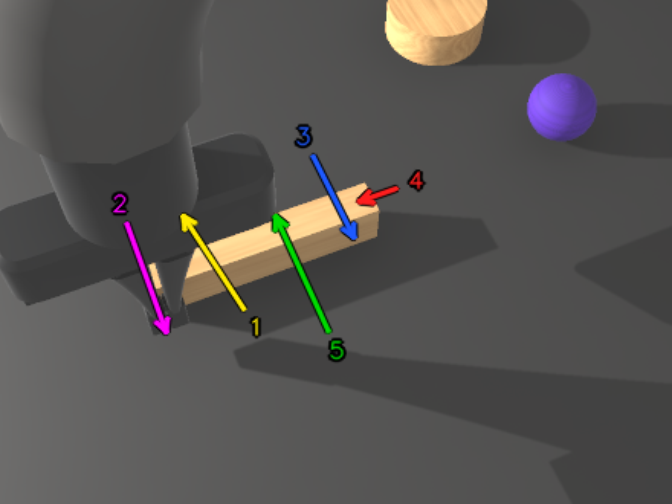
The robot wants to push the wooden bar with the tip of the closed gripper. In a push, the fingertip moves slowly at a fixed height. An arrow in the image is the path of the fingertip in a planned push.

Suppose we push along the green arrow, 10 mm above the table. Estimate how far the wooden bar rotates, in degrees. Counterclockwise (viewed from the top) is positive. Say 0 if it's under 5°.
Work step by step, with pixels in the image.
The push goes from [328, 331] to [275, 216].
In the image, it goes mostly up.
The center of mass is at [260, 248]. Projected to the push's height, it's at [261, 252].
The push's line passes right of the center of mass.
Pushing up, right of the center of mass, turns it counterclockwise.
Answer: 28
